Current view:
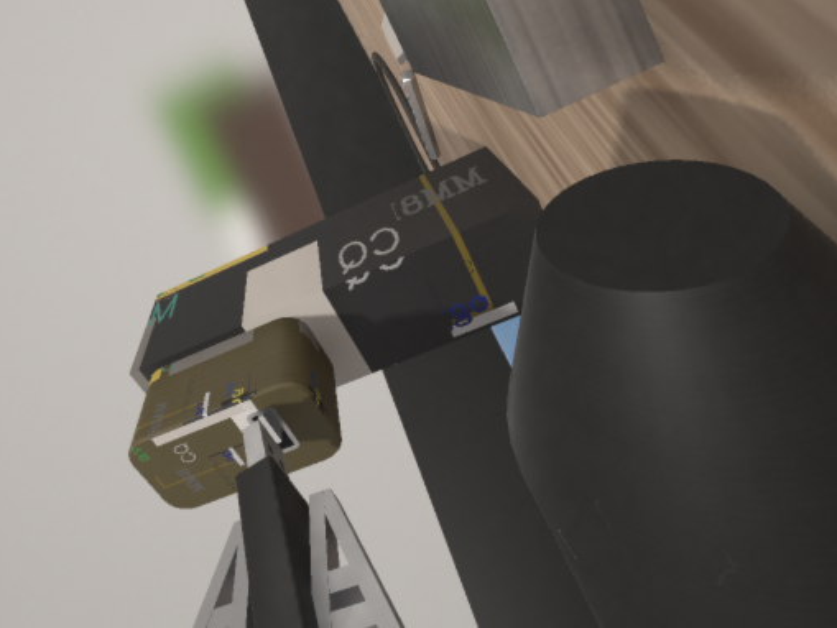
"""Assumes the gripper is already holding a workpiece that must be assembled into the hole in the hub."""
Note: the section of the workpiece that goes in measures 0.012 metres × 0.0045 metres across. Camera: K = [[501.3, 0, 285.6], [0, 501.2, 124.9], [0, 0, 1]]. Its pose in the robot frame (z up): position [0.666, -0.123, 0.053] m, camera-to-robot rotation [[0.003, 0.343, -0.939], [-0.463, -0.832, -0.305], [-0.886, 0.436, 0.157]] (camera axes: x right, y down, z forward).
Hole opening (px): (273, 431)
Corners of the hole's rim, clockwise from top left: (250, 417), (270, 410), (295, 444), (276, 452)
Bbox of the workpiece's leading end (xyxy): [241, 418, 283, 462]
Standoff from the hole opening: 3.9 mm
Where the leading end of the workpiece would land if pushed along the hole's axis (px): (263, 424)
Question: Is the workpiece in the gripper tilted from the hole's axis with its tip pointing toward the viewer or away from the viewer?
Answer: Away
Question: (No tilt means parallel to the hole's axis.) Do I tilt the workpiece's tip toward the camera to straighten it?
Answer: Yes.
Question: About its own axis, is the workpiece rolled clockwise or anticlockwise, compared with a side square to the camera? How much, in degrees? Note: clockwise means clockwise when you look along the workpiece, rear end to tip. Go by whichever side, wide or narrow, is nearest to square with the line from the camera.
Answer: 20° anticlockwise
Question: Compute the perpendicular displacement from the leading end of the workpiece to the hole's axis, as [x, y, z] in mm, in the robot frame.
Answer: [0.0, -3.0, -1.0]
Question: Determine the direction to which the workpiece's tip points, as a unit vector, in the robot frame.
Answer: [-0.97, 0.01, 0.23]
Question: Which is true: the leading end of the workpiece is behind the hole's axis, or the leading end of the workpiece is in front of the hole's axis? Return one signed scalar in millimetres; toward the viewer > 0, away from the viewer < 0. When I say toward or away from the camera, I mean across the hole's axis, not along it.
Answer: 2.1
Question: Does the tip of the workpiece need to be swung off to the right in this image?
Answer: Yes.
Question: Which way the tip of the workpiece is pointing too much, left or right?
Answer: It points too much to the left.
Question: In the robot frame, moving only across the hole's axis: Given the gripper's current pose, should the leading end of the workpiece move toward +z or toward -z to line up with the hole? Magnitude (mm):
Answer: 1.0 mm -z
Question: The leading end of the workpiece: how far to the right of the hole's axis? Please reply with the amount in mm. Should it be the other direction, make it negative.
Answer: -2.4
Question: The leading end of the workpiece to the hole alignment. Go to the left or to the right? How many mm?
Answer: 2.4 mm right
